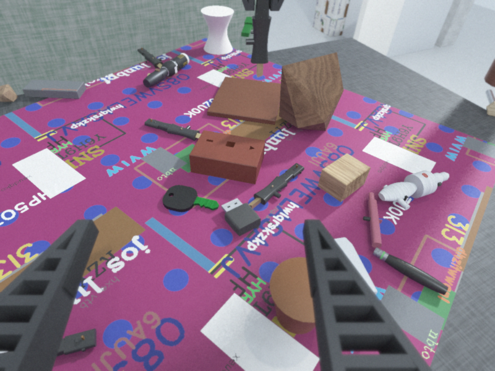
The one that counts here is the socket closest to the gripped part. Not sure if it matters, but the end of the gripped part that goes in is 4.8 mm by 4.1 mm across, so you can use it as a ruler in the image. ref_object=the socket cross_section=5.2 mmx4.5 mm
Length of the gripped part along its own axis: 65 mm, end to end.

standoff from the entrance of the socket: 64.2 mm
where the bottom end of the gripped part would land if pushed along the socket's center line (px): (253, 148)
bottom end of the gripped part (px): (258, 75)
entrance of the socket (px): (251, 147)
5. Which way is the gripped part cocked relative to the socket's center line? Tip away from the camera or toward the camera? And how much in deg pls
2° away
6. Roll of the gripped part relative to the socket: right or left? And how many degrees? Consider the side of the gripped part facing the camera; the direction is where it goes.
Hard to tell from this view: somewhere between 6° left and 60° right. I'd look again from closer, or from another side.
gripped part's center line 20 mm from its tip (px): (260, 47)
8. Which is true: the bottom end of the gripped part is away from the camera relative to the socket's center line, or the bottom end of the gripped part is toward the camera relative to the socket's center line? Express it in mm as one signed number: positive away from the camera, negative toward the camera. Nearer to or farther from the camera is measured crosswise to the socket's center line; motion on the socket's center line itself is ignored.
-1.0
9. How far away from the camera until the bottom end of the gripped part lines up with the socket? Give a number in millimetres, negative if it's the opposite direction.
1.0
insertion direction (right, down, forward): [-0.05, 0.72, 0.69]
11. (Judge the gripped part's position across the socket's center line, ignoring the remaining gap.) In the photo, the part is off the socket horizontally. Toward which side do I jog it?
The left side
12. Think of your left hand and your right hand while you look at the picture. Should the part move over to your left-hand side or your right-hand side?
It should move over to the left-hand side.
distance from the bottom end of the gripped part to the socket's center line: 2.2 mm
